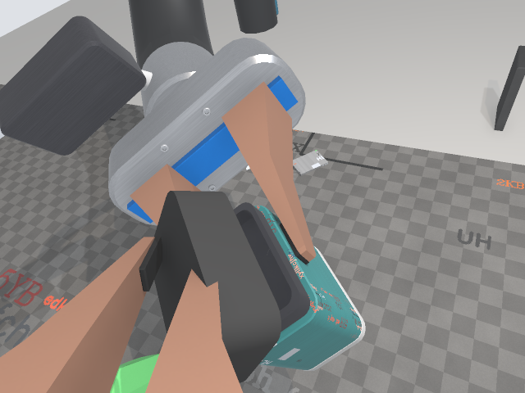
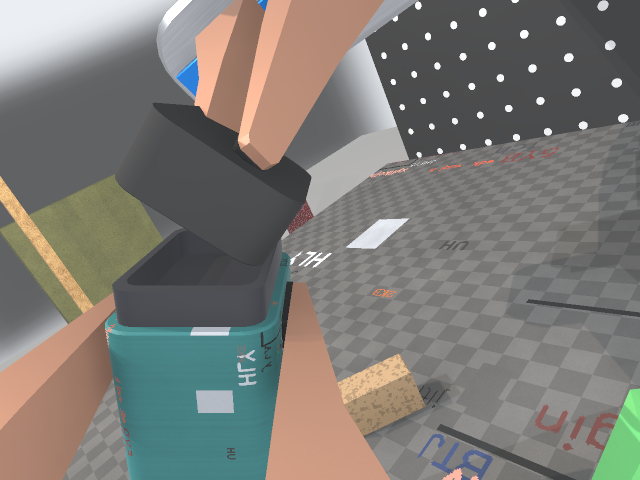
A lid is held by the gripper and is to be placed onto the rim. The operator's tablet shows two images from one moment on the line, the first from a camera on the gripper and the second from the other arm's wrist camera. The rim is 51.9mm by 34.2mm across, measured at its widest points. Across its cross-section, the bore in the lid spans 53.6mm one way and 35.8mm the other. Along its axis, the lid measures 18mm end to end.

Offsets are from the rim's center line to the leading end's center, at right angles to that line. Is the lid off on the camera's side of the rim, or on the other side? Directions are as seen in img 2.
the other side

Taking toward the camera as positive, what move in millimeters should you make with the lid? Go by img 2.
8.7 mm

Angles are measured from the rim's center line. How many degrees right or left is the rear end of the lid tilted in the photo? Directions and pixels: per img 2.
33° right.

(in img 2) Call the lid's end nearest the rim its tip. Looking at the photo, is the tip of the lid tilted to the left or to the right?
To the left.

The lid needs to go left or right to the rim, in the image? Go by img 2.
Left

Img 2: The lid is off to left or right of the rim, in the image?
Right

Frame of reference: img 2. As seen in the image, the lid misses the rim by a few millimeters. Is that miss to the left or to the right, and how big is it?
To the right, 1.8 mm
